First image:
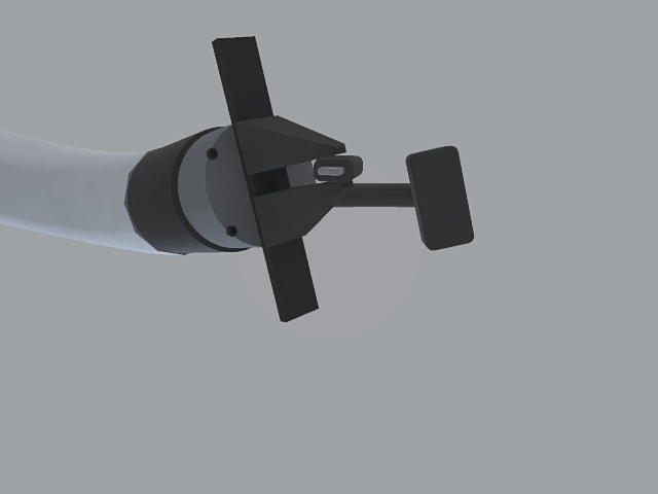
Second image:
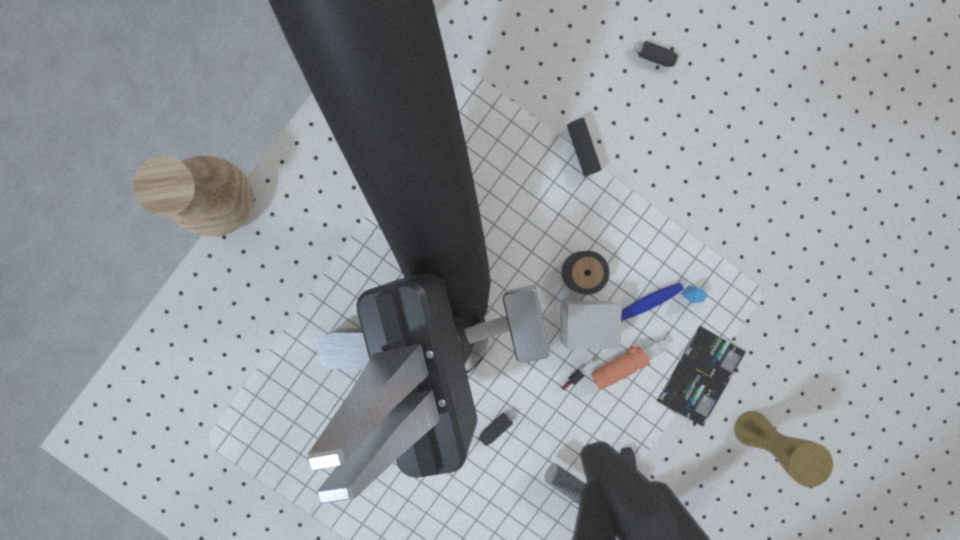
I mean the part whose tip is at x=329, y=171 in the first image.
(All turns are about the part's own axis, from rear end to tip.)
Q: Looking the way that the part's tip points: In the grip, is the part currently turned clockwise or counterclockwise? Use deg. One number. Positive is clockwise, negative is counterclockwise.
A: -13.7

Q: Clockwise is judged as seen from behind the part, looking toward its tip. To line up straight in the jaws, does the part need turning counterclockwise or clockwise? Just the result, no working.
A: Clockwise
